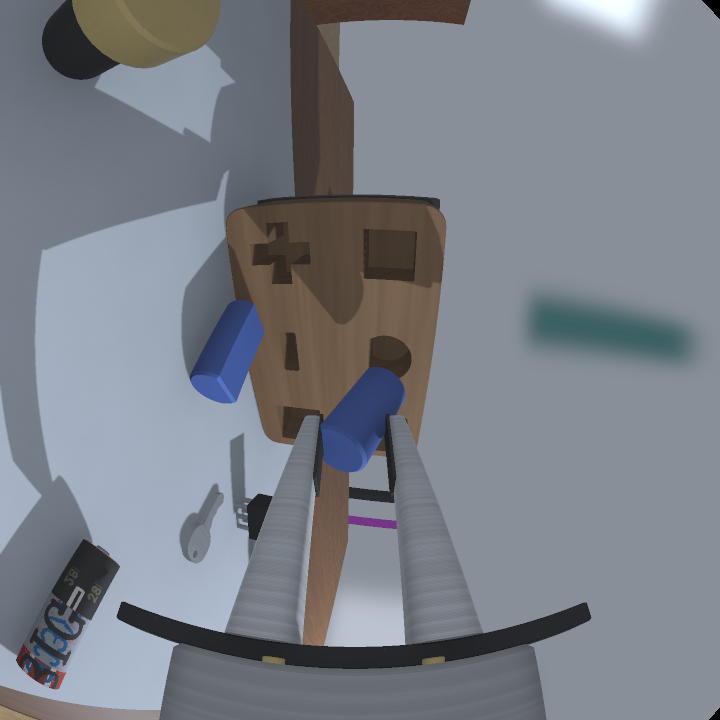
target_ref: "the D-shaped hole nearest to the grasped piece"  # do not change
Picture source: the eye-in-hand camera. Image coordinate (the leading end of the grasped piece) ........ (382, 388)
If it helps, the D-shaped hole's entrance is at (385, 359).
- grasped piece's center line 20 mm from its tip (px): (364, 413)
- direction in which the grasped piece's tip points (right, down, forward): [0.46, -0.48, 0.75]
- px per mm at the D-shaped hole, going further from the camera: 1.7

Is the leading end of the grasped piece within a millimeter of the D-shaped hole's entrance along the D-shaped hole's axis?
no
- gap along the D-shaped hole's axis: 19.5 mm
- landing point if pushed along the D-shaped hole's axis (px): (385, 365)

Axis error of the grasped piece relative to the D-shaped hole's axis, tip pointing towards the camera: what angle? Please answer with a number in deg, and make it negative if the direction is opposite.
1

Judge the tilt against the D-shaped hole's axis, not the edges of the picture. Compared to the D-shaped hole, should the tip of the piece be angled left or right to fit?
Left.

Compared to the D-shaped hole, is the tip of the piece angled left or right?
Right.

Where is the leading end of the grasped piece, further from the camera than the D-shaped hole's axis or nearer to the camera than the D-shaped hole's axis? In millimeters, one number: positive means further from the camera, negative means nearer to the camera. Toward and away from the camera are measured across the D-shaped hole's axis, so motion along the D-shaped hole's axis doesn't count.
3.9

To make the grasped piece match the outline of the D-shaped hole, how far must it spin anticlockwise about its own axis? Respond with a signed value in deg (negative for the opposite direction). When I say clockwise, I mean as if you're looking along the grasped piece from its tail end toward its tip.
0

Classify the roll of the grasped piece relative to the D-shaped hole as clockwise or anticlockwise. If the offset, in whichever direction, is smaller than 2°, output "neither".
neither
